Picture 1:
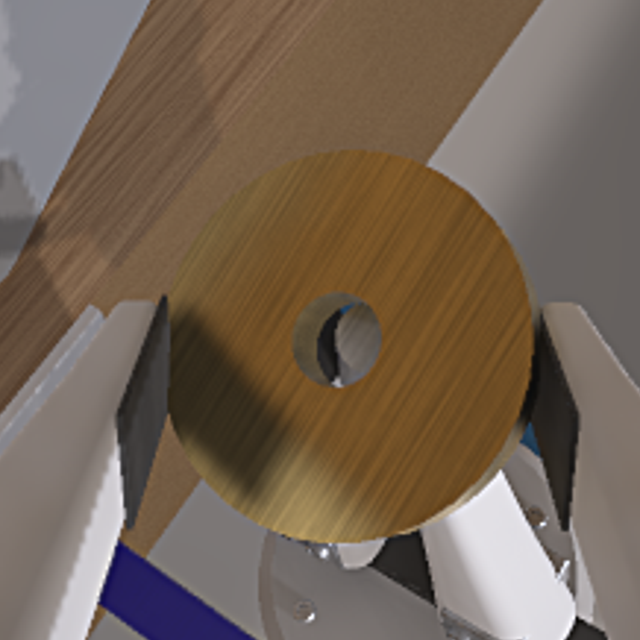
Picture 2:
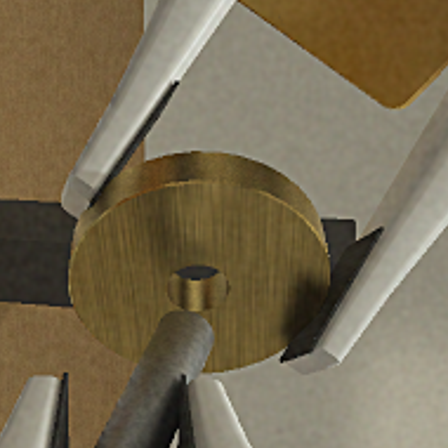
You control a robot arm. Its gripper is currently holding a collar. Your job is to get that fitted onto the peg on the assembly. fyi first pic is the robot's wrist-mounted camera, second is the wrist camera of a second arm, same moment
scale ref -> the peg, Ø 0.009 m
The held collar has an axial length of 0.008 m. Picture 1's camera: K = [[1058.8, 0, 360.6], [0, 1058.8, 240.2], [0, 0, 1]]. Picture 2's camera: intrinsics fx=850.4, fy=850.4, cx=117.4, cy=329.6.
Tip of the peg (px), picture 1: [372, 337]
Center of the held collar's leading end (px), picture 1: [358, 347]
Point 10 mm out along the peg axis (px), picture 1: [374, 326]
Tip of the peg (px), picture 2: [185, 334]
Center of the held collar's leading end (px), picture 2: [197, 288]
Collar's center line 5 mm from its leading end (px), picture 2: [197, 268]
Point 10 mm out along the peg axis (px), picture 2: [202, 299]
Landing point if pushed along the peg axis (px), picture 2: [183, 318]
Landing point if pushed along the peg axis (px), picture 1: [357, 355]
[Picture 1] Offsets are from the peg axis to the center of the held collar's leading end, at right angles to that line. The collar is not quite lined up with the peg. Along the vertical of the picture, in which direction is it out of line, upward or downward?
Downward
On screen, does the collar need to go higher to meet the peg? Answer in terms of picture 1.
Yes
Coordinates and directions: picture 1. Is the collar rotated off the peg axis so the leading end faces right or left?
Right
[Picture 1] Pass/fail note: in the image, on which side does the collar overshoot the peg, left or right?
Left
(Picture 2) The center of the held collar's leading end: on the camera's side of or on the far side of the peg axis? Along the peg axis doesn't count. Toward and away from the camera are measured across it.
Camera's side
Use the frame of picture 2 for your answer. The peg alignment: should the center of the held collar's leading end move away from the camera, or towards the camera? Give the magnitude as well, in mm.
Away, 2.5 mm
